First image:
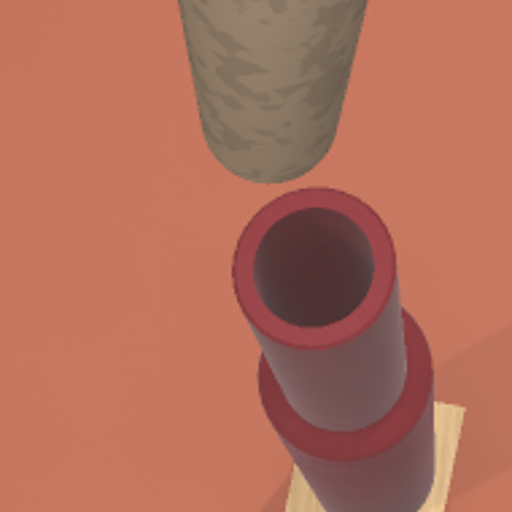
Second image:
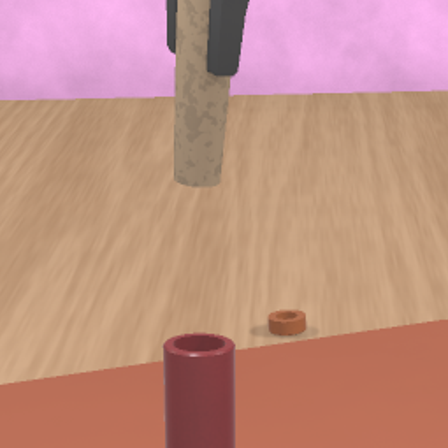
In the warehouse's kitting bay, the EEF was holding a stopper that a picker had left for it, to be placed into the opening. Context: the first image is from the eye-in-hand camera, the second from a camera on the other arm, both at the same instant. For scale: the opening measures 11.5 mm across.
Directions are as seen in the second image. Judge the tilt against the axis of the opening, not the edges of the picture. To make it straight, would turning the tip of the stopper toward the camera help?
Yes
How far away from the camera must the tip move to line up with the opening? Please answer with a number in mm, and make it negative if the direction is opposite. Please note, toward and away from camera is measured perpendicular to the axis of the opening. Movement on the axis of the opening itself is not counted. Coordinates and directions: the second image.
0.0
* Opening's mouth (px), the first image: [313, 267]
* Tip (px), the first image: [269, 116]
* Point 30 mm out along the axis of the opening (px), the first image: [280, 153]
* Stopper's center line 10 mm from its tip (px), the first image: [271, 53]
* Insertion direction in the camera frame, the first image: [0.14, 0.03, 0.99]
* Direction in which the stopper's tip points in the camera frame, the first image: [0.02, 0.04, 1.00]
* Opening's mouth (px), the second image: [199, 343]
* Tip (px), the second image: [197, 180]
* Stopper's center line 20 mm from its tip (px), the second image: [202, 89]
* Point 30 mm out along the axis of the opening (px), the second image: [197, 212]
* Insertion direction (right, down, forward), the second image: [-0.07, 0.94, 0.33]
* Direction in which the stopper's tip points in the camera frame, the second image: [-0.16, 0.90, 0.41]
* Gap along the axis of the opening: 37.1 mm
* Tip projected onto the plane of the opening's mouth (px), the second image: [199, 343]
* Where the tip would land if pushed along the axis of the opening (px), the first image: [313, 267]
